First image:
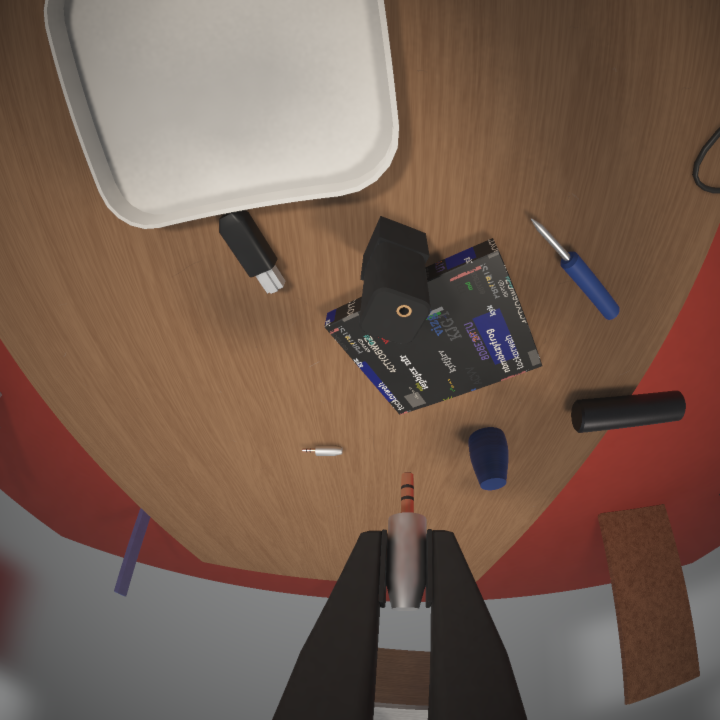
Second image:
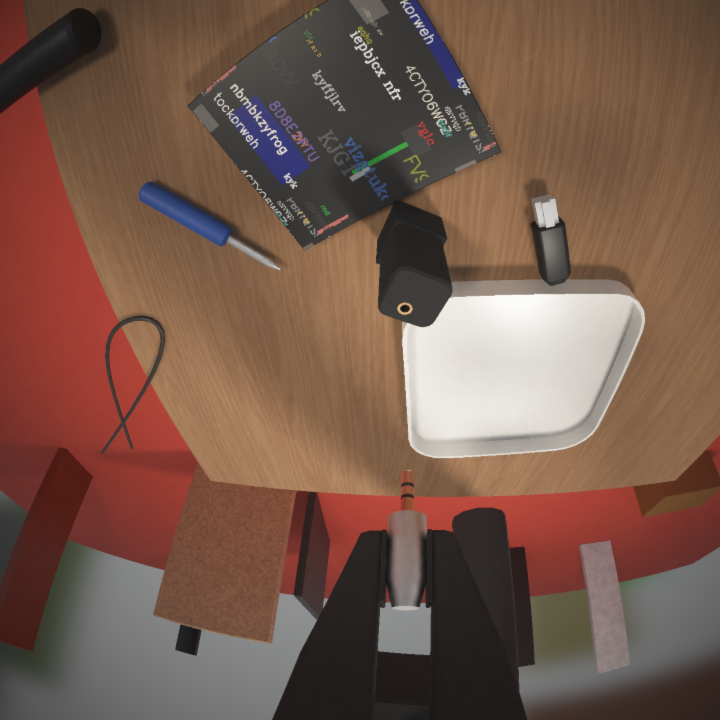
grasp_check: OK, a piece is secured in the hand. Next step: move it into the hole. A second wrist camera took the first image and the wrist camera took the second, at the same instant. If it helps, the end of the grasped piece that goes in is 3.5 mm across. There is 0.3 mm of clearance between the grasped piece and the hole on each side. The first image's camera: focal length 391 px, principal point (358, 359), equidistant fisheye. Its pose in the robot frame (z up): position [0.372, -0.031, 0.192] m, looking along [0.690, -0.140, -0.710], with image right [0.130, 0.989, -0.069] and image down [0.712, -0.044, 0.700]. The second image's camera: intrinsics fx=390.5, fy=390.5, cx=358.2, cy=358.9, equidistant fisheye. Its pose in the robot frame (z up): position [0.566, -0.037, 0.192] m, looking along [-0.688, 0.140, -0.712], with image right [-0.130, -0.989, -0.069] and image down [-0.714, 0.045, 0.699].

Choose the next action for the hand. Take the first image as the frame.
It's lined up and straight, so slide it straight in.
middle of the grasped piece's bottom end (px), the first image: (407, 473)
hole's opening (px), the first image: (404, 311)
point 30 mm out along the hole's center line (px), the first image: (405, 362)
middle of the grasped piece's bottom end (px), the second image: (407, 472)
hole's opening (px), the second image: (404, 308)
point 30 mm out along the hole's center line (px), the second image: (406, 359)
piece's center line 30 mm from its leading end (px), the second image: (406, 576)
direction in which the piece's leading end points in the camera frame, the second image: [0.07, -0.69, 0.72]
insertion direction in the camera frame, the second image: [0.07, -0.70, 0.71]
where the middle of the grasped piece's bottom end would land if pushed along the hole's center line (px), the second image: (404, 309)
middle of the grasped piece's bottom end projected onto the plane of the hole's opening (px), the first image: (404, 310)
